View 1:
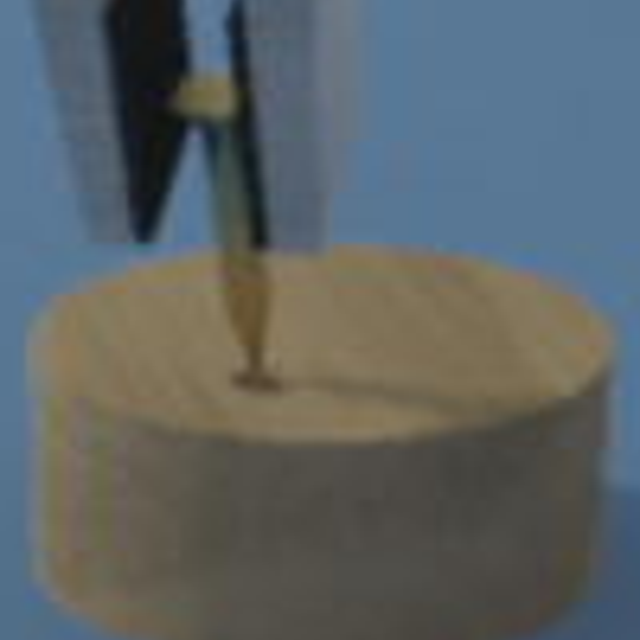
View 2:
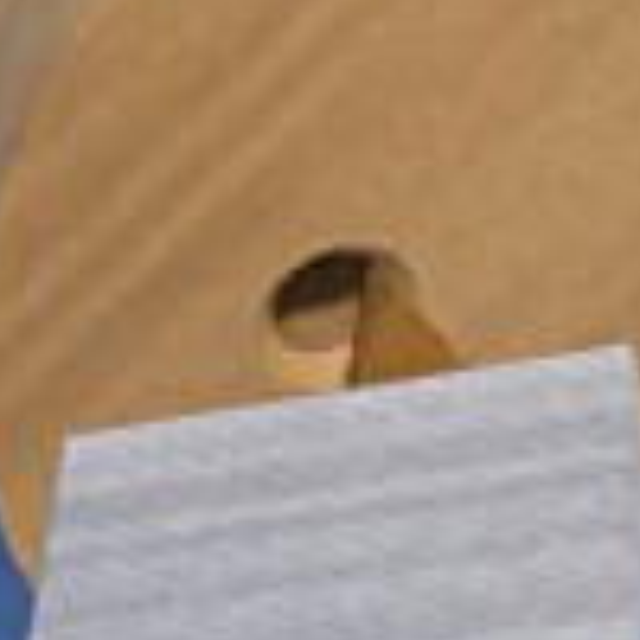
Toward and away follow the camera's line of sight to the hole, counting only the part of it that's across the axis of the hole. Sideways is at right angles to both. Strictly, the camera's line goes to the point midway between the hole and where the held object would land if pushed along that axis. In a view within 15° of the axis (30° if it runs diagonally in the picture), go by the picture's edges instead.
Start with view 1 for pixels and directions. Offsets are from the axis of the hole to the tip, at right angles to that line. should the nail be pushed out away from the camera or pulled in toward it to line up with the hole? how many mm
pulled in toward the camera, 2.3 mm
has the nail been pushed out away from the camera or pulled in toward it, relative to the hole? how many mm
pushed out away from the camera, 2.3 mm
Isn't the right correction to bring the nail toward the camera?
Yes
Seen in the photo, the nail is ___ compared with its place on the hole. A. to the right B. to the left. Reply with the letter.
B
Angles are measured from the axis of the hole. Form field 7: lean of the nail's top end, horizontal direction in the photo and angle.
Left, 7.0°
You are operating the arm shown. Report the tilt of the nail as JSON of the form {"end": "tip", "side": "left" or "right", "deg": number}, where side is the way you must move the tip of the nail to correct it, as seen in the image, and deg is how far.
{"end": "tip", "side": "left", "deg": 7.0}
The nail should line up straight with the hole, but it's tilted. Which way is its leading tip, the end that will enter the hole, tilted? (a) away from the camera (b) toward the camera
a
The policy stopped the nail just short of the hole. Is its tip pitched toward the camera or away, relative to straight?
Its tip is pitched away from the camera.
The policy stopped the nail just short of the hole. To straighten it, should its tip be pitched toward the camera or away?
Its tip should be pitched toward the camera.
